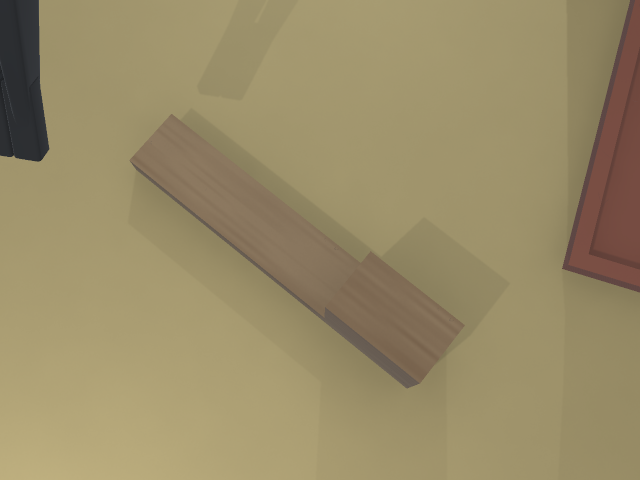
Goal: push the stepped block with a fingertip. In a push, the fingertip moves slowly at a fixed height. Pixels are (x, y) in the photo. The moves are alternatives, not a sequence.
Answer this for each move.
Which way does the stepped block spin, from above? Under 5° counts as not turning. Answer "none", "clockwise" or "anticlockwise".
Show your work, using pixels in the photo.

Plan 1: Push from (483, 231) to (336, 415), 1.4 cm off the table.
Center of mass: (327, 277)
Looking along the push, its line passes 4.2 cm left of the center of mass.
Pushing on the left turns it clockwise.
Answer: clockwise

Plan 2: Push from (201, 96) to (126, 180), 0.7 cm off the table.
Center of mass: (327, 277)
Looking along the push, its line passes 10.7 cm right of the center of mass.
Pushing on the right turns it counterclockwise.
Answer: anticlockwise
